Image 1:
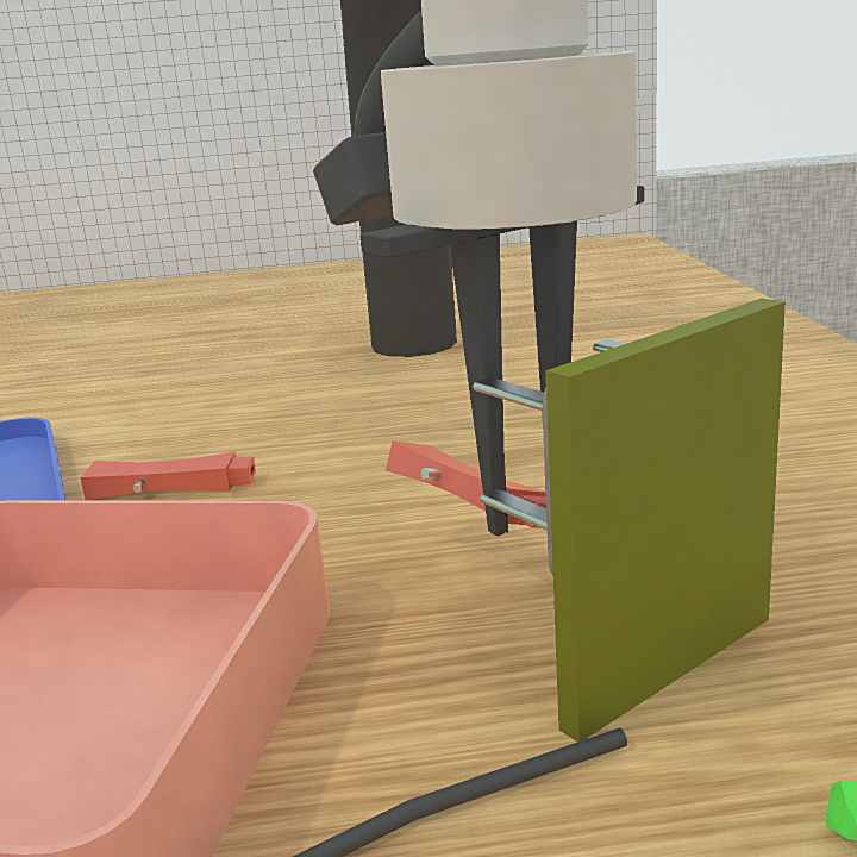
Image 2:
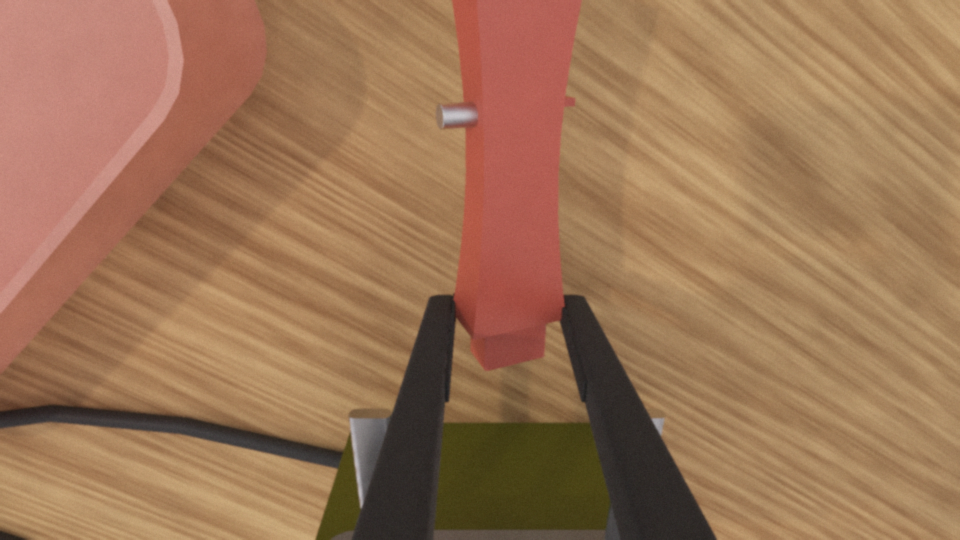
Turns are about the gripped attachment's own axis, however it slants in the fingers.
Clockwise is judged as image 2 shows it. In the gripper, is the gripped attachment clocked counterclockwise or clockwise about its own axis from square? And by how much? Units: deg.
23° counterclockwise
